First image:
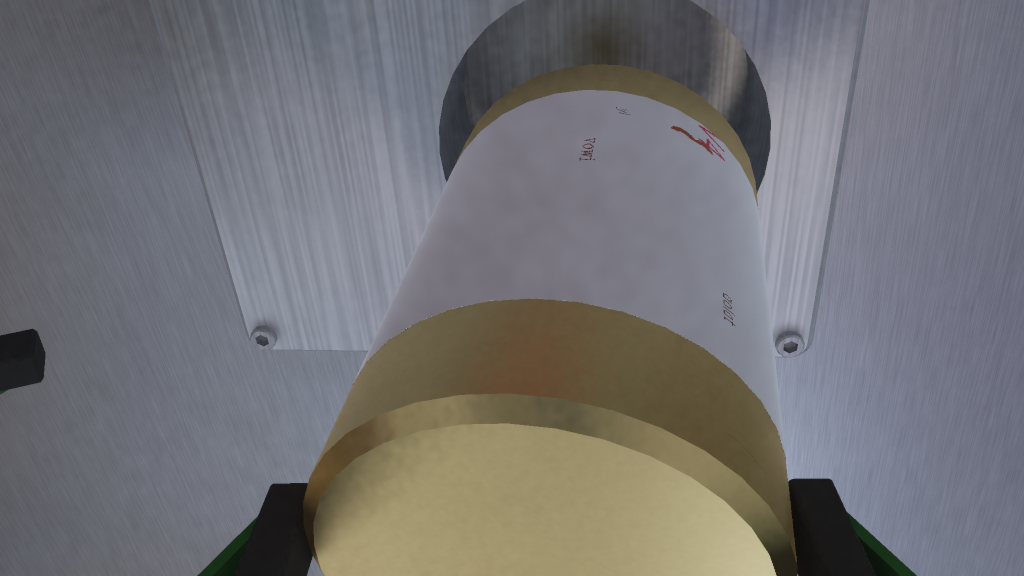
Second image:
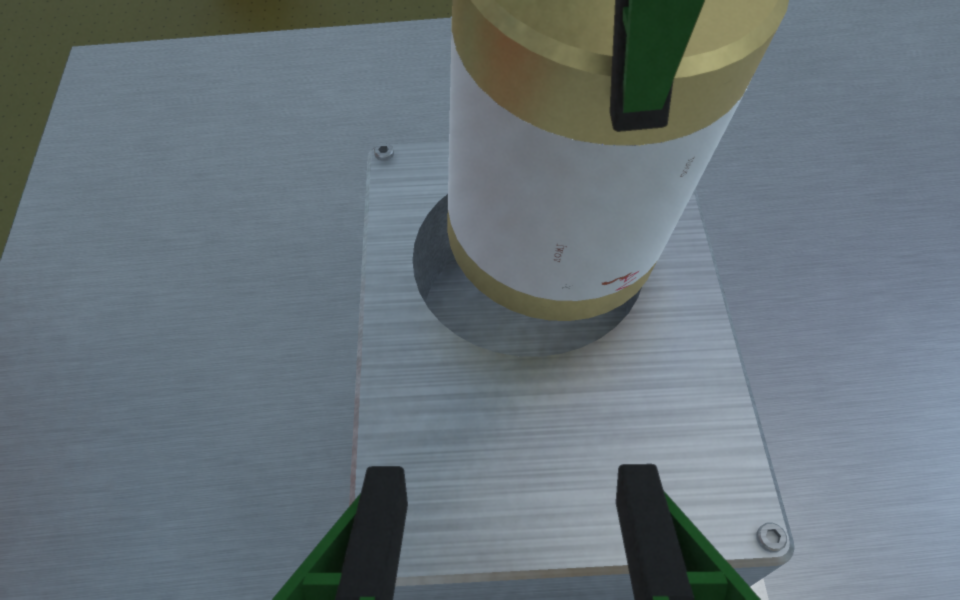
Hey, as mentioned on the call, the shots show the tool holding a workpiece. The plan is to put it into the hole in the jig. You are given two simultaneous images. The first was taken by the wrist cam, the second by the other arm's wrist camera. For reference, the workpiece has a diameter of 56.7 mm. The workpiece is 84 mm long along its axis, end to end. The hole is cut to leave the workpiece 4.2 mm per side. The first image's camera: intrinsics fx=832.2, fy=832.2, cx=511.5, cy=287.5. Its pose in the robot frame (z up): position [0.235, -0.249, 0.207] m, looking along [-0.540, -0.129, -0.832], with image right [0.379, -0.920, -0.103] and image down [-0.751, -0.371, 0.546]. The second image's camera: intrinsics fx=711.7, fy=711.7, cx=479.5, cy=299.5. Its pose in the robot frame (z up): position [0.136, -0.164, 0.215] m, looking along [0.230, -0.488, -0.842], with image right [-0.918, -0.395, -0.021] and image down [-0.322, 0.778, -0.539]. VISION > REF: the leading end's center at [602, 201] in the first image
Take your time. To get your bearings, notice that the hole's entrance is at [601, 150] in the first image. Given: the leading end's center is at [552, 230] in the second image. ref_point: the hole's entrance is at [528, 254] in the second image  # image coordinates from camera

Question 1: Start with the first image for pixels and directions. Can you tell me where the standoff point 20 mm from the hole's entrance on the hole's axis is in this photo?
[599, 196]
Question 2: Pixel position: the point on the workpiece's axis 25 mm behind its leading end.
[589, 278]
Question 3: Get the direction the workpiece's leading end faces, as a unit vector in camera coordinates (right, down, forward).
[0.17, -0.60, 0.78]
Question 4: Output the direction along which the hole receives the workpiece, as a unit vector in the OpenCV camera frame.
[0.10, -0.55, 0.83]
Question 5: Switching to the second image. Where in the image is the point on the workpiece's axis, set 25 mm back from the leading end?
[567, 171]
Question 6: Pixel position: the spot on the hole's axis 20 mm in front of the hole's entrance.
[531, 207]
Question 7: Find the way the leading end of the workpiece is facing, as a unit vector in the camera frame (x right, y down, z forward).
[-0.05, 0.48, 0.88]
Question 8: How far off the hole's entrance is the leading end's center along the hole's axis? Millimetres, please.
9.8 mm
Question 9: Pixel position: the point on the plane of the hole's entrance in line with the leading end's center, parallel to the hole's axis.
[550, 252]
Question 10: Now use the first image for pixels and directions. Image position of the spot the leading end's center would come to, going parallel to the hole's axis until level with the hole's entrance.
[602, 179]
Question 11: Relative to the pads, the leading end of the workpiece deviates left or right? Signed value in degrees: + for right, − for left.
9
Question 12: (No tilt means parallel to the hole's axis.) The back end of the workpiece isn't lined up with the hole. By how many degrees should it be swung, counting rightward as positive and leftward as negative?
+4°
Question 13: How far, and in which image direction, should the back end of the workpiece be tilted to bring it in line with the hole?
4° to the right
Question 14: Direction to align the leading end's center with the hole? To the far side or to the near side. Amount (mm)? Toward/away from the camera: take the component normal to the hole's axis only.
6.2 mm to the near side
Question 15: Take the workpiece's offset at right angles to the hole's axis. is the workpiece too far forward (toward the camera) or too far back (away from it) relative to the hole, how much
too far back, 6.2 mm
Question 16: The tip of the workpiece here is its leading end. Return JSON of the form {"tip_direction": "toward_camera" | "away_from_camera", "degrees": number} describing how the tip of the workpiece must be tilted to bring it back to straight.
{"tip_direction": "away_from_camera", "degrees": 4}
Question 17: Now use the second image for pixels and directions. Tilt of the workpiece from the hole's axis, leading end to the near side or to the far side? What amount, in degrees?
4° to the far side
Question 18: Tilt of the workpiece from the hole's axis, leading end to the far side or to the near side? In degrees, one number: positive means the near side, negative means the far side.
-4
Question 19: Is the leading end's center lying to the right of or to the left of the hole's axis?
Right
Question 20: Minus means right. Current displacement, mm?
-6.1 mm
